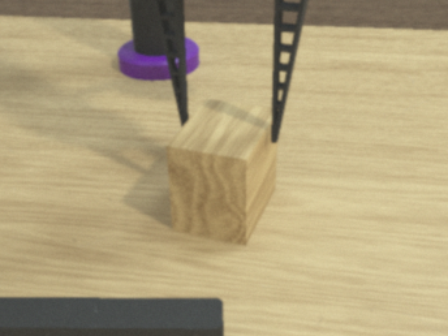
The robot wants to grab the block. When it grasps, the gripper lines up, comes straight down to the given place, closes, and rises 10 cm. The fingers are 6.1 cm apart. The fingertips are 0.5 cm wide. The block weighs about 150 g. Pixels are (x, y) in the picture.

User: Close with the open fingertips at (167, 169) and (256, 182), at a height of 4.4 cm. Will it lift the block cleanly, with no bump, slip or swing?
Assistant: Yes
